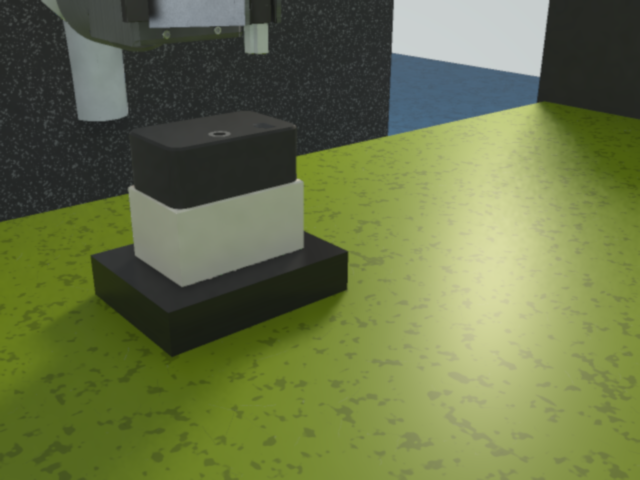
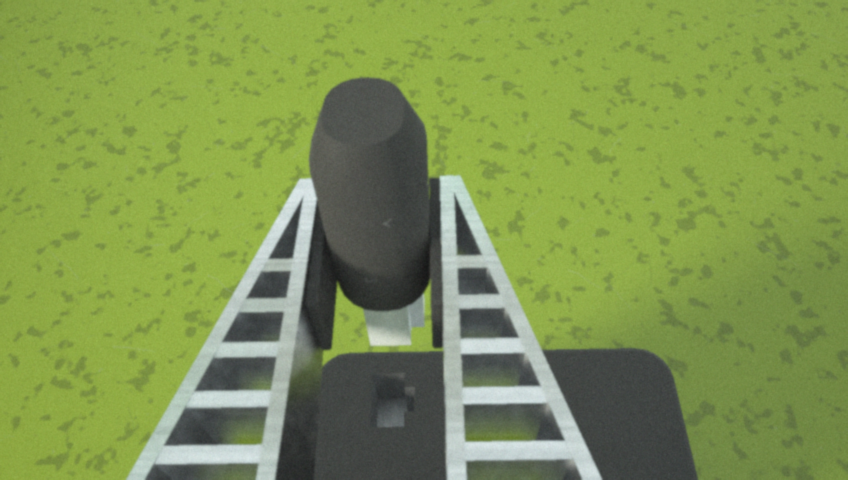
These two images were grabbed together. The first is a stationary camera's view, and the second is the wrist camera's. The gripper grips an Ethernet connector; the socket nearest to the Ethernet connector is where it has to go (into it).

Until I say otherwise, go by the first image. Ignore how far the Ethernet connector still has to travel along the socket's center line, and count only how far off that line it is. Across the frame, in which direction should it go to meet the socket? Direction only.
right

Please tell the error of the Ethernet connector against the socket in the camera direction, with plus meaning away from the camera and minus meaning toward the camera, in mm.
-2 mm

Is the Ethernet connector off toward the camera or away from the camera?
toward the camera
